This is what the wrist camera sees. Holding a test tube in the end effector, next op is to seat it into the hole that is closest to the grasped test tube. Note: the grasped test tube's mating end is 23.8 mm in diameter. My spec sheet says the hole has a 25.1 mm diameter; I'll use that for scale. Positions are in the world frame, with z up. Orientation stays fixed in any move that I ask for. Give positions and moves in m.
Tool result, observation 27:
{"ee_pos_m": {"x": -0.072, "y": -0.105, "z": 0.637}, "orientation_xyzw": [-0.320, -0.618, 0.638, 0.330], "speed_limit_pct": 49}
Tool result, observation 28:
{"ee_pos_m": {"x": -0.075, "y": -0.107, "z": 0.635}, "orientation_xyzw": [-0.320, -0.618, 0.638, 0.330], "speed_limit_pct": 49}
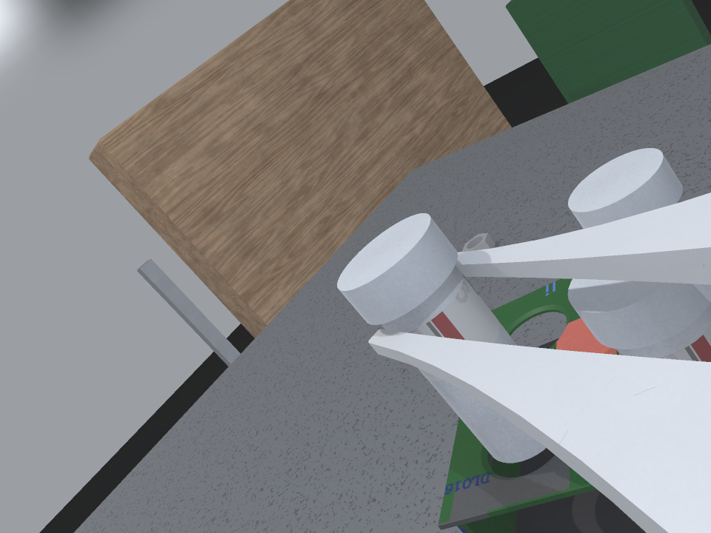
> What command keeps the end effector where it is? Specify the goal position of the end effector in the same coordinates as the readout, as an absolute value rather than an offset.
{"x": -0.075, "y": -0.107, "z": 0.635}

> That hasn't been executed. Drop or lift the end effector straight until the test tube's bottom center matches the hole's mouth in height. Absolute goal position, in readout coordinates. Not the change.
{"x": -0.075, "y": -0.107, "z": 0.631}
